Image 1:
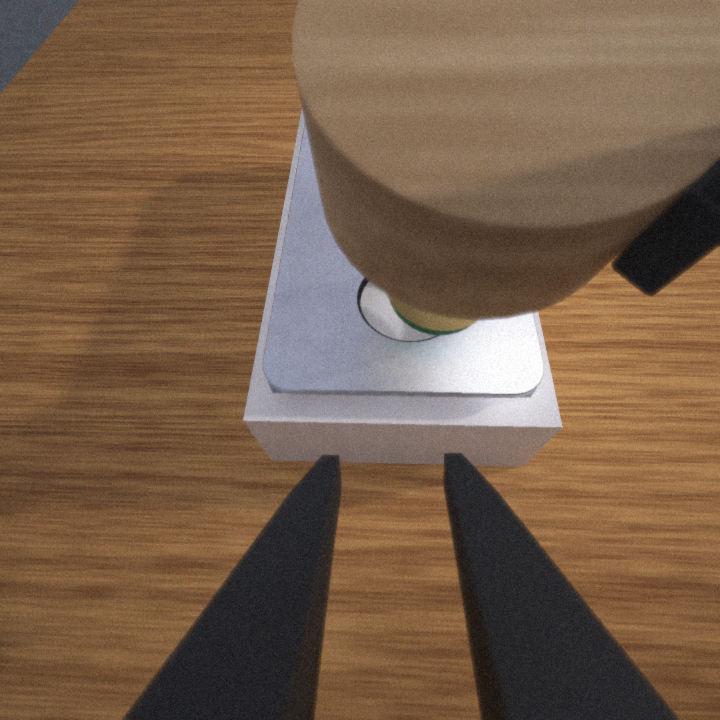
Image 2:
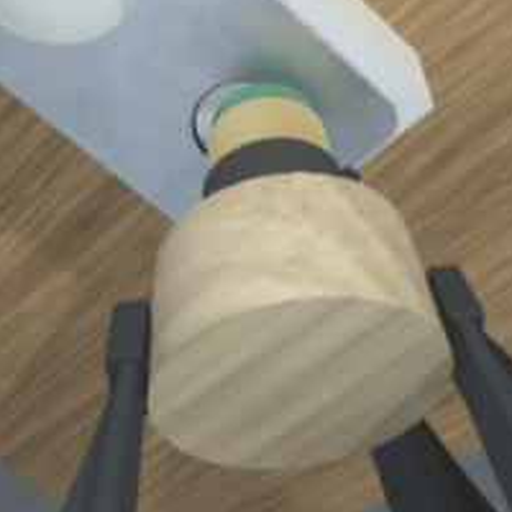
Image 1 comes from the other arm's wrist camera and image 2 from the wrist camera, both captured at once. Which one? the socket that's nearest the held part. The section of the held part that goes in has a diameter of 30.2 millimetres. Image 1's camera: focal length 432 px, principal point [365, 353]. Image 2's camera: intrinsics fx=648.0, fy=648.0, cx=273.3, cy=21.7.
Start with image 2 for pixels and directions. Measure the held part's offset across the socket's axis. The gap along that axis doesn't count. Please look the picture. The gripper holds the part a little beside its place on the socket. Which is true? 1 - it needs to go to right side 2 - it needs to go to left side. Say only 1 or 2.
2
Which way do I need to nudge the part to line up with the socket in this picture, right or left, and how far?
Left, 5.0 mm
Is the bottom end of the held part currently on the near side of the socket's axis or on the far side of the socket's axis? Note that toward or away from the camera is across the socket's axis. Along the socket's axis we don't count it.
near side
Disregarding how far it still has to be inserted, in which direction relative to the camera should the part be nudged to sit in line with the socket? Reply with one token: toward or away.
away
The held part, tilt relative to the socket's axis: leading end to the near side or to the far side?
near side
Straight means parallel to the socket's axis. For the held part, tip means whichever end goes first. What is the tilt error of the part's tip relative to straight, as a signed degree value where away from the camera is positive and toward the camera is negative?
-8°
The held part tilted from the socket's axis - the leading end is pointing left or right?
left
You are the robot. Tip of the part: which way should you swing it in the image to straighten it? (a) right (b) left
a
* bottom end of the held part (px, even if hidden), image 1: [437, 289]
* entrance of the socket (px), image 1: [409, 297]
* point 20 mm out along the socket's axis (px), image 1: [413, 251]
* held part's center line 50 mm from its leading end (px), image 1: [472, 175]
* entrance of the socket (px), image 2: [244, 128]
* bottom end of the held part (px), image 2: [263, 122]
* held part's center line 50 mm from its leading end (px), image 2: [285, 268]
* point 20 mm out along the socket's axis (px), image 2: [236, 167]
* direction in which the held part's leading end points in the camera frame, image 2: [-0.11, -0.53, 0.84]
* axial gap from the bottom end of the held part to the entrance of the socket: 4.9 mm
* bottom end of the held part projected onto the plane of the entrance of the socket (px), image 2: [264, 113]
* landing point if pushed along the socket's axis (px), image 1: [435, 299]
